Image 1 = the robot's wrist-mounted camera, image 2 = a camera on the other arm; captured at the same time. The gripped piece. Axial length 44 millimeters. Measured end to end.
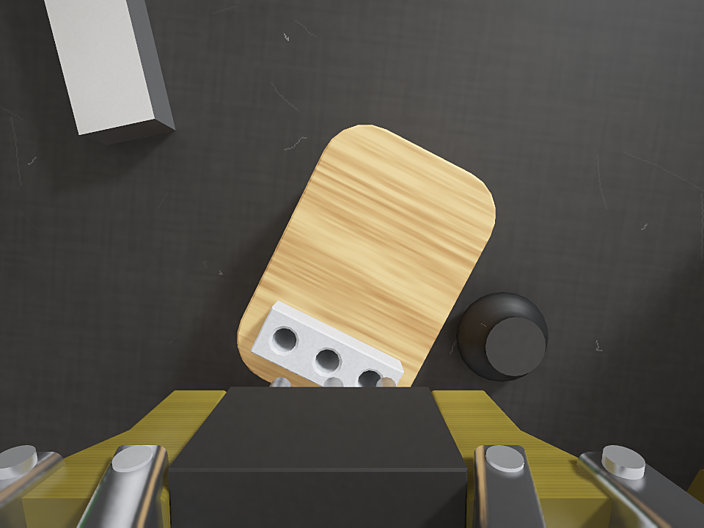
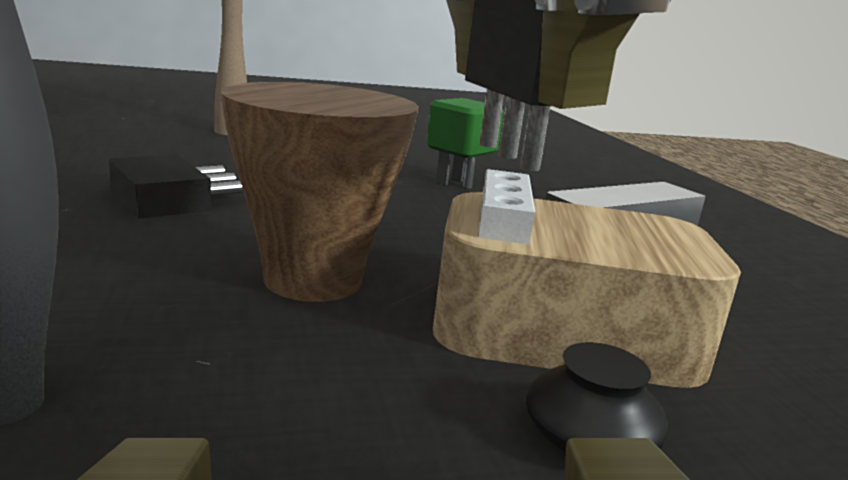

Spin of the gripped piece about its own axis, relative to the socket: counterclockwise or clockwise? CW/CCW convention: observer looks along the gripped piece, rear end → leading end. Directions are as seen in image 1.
counterclockwise
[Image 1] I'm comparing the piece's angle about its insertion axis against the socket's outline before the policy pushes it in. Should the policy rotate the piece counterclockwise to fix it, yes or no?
No.
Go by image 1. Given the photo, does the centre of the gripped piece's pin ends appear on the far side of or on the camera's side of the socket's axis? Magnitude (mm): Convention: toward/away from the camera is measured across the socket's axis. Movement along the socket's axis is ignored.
3 mm to the far side
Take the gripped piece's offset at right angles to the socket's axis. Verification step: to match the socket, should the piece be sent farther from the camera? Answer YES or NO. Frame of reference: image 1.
NO
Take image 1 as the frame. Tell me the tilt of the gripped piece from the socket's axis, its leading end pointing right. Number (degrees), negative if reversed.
0
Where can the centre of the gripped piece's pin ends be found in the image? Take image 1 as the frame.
[333, 387]
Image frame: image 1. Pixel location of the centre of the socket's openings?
[327, 362]
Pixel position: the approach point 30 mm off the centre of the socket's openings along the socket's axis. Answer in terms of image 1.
[316, 415]
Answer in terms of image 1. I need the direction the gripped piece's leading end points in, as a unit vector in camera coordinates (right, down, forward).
[0.00, -0.08, 1.00]
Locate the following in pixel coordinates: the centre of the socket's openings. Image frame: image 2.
[508, 187]
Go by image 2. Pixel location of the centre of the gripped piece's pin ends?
[507, 156]
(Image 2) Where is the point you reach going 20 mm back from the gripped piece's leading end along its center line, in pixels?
[519, 78]
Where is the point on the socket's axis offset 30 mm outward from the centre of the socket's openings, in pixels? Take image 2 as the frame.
[525, 74]
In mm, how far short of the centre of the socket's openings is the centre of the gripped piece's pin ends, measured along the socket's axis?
9 mm
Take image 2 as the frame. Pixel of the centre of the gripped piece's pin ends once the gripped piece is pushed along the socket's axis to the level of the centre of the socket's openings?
[502, 189]
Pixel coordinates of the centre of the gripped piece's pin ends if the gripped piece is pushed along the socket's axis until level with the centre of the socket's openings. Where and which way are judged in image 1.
[335, 373]
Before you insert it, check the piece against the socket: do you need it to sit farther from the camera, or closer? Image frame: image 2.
Farther
